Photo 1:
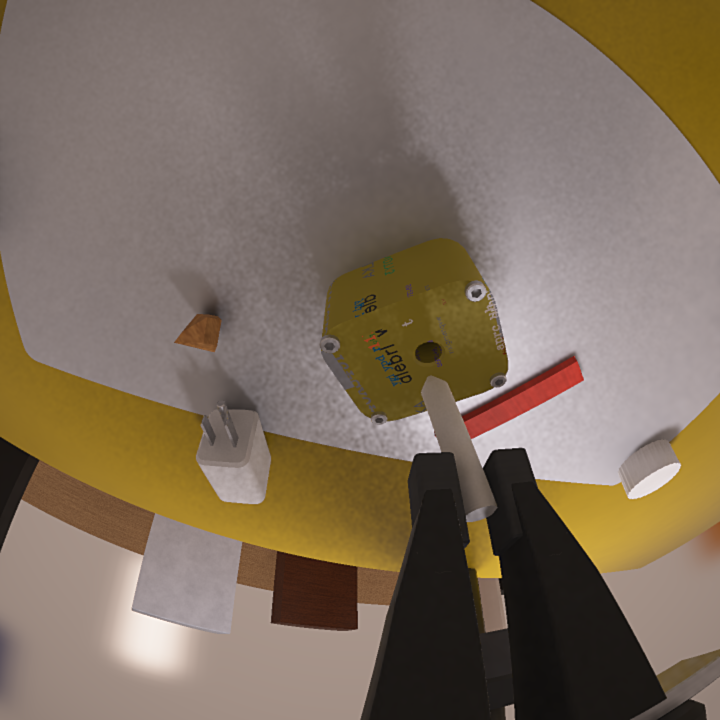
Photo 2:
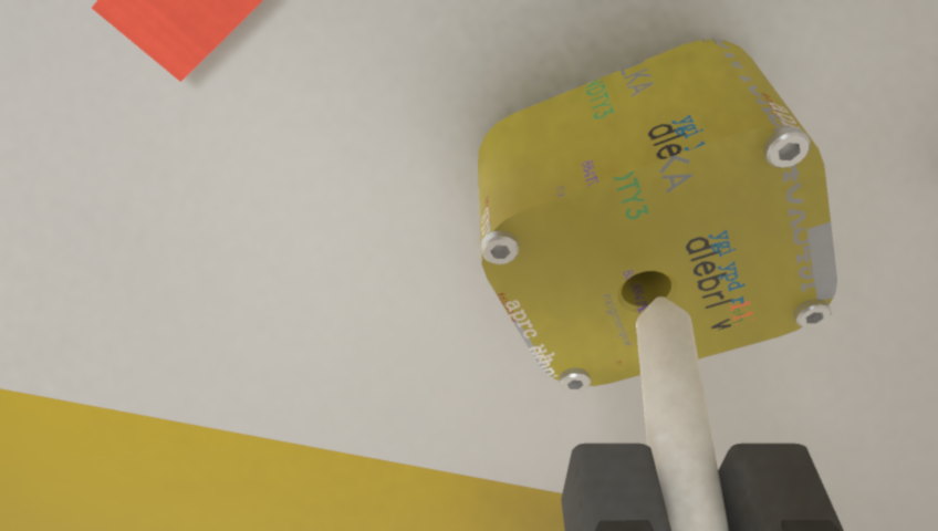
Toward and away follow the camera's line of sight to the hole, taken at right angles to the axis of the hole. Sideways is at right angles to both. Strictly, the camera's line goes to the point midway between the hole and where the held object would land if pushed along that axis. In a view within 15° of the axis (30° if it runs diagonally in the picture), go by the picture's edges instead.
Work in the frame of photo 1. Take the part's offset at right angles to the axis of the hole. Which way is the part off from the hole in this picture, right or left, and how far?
Left, 1.4 mm
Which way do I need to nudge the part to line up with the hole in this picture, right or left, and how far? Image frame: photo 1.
Right, 1.4 mm
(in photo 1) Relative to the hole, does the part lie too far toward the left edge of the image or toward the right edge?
It lies too far toward the left edge.
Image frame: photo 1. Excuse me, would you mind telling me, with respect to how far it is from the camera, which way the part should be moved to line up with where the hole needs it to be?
Nearer the camera
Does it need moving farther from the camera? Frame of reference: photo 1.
No.
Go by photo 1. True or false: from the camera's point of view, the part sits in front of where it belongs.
False
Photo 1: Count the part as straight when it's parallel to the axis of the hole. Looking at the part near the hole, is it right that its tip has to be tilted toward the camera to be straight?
No
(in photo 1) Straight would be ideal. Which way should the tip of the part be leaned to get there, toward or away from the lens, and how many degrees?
Away from the lens, 2°
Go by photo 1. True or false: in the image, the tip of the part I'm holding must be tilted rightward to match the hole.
True
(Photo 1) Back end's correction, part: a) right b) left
b
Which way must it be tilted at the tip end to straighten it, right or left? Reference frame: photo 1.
right
